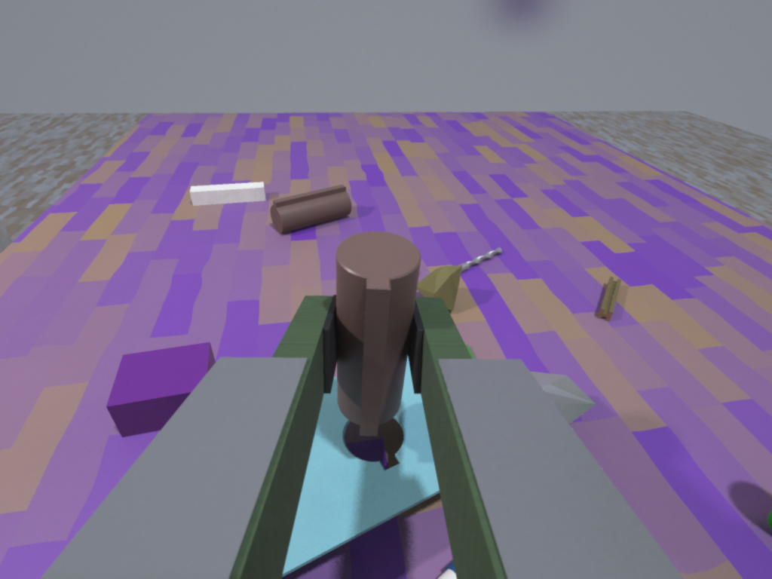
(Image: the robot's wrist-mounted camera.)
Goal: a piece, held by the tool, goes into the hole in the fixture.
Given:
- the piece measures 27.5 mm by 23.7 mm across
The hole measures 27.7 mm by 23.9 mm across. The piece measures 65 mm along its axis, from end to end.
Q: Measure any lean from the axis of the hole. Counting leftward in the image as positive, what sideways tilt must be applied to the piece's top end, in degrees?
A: 2°
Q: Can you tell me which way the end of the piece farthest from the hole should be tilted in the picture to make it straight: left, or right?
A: Left
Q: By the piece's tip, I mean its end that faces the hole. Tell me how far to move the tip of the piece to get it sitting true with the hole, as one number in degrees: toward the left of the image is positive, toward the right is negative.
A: -2°
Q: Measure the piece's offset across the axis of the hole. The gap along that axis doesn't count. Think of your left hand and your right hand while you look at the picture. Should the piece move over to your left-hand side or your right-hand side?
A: It should move over to the right-hand side.
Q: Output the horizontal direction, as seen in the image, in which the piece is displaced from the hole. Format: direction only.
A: left
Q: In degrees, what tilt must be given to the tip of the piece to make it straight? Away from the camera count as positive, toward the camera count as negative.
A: -3°
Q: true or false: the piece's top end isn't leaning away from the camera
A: true
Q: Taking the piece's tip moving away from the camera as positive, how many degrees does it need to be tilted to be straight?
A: -3°
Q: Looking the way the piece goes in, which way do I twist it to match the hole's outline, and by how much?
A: Counterclockwise, 27°
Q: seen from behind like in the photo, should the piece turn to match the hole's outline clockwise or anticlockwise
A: anticlockwise
